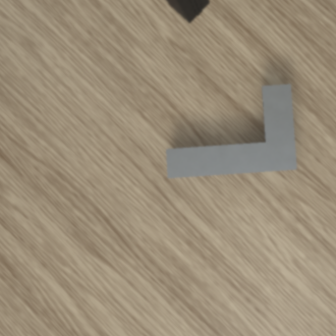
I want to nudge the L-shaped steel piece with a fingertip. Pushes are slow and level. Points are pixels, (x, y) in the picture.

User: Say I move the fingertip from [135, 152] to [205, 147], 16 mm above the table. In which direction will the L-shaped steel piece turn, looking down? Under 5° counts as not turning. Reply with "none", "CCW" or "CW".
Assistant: none
